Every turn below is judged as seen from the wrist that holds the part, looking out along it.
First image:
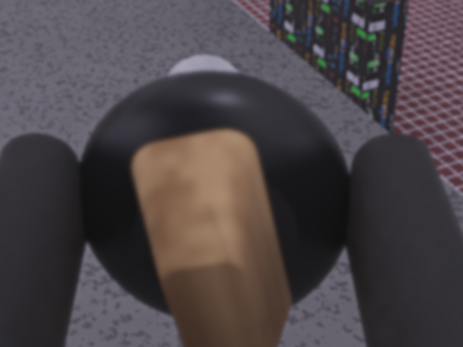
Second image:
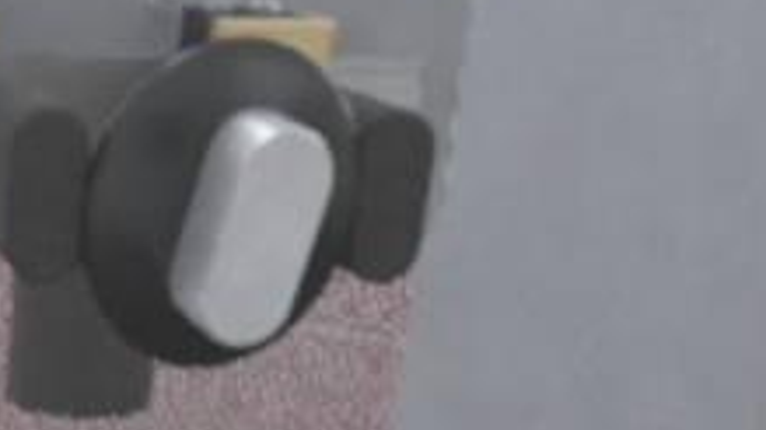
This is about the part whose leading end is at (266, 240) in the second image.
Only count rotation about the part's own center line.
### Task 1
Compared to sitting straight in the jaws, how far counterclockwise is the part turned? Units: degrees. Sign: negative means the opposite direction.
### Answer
12

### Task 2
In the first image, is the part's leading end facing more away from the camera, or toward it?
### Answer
Away

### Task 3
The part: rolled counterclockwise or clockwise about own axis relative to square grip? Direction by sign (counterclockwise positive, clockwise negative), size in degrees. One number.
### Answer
12
